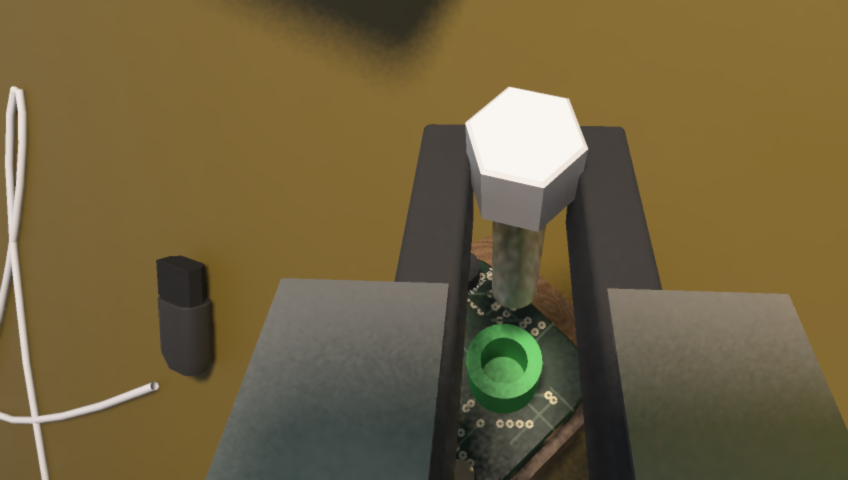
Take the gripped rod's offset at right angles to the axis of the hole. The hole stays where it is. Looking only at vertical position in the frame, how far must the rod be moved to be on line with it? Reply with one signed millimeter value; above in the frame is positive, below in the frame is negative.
-7.3 mm
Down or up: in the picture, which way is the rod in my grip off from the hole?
up
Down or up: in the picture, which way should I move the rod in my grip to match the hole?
down
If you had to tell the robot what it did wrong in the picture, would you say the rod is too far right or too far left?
I'd say it's too far right.
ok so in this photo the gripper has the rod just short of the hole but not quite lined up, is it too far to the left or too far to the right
too far to the right
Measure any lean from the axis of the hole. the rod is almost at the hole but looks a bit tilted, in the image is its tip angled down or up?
its tip is angled down.
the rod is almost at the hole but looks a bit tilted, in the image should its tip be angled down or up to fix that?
its tip should be angled up.
